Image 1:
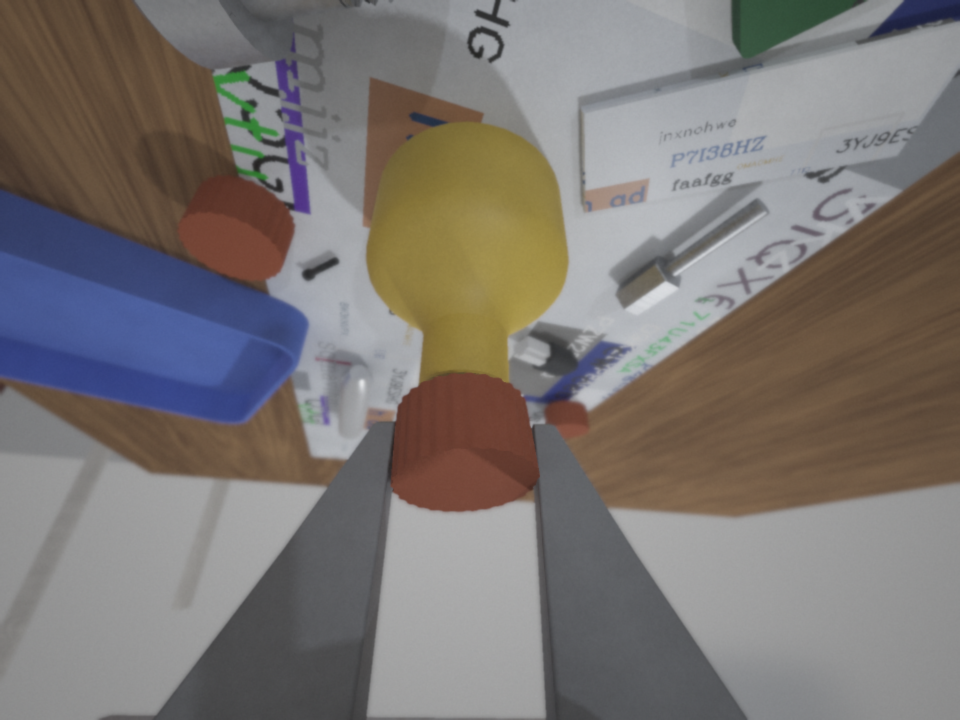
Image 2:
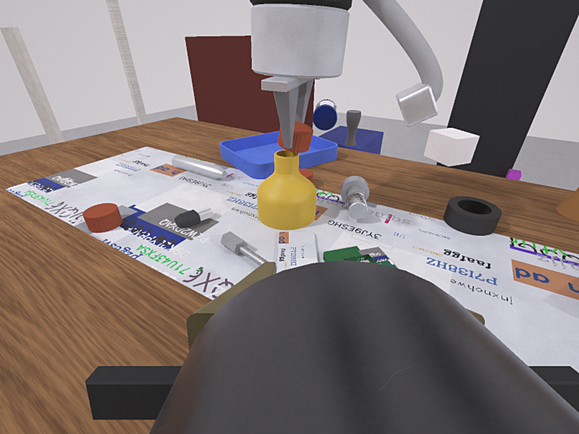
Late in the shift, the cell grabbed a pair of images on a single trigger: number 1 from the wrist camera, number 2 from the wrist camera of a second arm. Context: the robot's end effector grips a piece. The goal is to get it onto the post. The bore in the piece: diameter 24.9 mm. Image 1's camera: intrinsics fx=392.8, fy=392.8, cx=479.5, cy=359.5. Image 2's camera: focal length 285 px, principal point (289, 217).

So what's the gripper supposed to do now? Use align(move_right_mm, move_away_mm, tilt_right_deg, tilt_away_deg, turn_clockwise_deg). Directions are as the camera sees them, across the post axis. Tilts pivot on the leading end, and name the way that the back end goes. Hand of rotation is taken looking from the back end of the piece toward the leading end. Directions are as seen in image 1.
align(0.1, 6.8, -4, 12, 0)
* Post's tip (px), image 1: (463, 392)
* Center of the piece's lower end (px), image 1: (462, 414)
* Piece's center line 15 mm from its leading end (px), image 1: (465, 474)
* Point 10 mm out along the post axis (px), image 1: (462, 429)
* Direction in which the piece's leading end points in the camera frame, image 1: [-0.07, -0.75, 0.66]
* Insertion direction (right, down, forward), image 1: [0.01, -0.87, 0.49]
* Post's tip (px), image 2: (286, 153)
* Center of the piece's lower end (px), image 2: (293, 145)
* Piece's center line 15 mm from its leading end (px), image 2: (296, 129)
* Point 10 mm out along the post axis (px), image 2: (286, 143)
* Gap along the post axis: 9 mm
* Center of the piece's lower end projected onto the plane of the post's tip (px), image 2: (293, 154)
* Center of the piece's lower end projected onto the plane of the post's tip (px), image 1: (463, 380)
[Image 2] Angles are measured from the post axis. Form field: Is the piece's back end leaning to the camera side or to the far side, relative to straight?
The back end leans 7.7° to the camera side.
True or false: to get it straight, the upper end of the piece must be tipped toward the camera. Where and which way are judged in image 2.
False
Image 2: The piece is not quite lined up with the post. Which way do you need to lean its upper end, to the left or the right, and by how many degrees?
To the left, 10.4°
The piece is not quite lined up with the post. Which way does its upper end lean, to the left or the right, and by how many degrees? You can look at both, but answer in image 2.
To the right, 10.4°
